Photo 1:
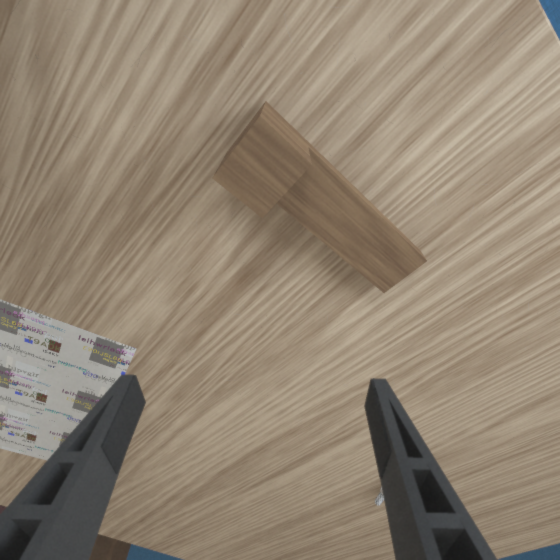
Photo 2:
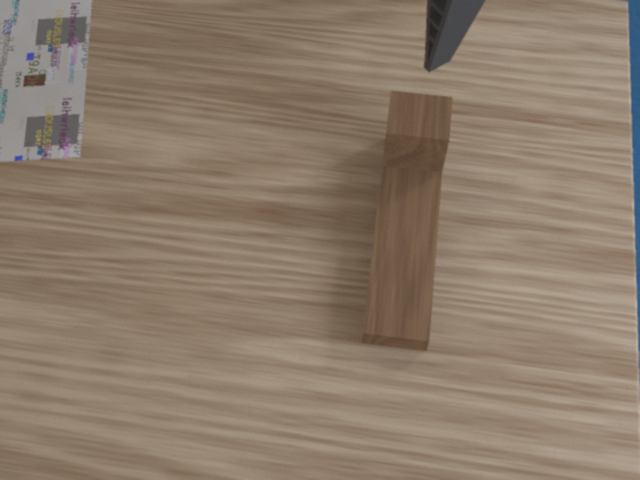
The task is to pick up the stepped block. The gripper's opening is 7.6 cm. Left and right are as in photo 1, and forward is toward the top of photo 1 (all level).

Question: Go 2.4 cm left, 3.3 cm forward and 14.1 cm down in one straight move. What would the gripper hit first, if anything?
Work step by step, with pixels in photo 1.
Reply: Path of the gripper's tip: [253, 390] to [230, 166]
Height above the table: 17.8 cm to 3.6 cm
After 12.6 cm, a finger hits the stepped block at [298, 173].
Answer: The stepped block
